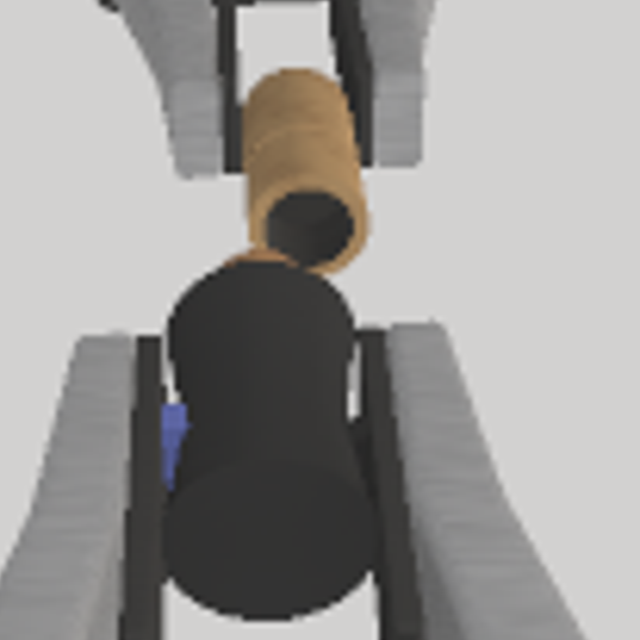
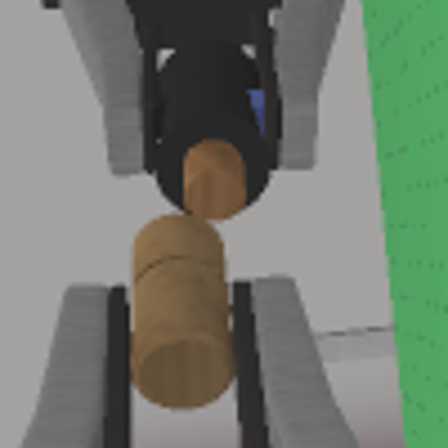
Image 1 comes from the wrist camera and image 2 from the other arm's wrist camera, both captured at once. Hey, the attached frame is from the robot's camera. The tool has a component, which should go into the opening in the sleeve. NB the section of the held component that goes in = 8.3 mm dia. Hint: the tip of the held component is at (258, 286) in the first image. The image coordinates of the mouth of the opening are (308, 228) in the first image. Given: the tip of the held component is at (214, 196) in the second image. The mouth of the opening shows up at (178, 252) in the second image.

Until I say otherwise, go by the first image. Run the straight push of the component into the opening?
No. Shift the component 0.5 cm right and 0.1 cm farther from the camera. Then guide it straight in.
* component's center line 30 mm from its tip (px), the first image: (267, 512)
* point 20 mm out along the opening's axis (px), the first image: (323, 347)
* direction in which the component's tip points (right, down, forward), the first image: [-0.01, -0.63, 0.77]
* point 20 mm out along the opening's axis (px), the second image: (174, 170)
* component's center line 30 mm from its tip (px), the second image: (209, 98)
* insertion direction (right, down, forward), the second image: [0.02, 0.64, -0.77]
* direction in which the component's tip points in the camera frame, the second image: [0.00, 0.61, -0.79]
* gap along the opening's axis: 1.1 cm
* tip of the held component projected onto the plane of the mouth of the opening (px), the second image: (219, 244)
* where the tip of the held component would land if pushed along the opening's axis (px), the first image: (254, 222)
